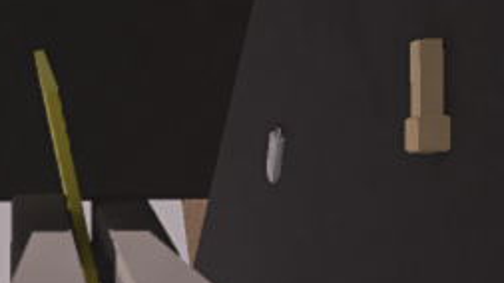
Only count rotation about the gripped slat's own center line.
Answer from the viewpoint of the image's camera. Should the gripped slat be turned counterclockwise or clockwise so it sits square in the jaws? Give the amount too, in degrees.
12° clockwise
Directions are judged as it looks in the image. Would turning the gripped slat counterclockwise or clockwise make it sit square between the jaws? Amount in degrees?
12° clockwise
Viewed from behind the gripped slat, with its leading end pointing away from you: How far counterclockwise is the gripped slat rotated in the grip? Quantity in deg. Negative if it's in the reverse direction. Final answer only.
+12
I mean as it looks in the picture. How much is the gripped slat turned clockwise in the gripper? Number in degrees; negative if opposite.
-12
